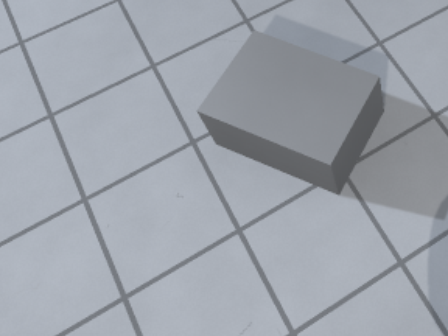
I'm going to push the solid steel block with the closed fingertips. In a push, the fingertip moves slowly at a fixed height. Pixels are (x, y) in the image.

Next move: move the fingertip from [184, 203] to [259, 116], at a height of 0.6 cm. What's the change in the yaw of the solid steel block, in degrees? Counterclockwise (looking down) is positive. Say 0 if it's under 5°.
-26
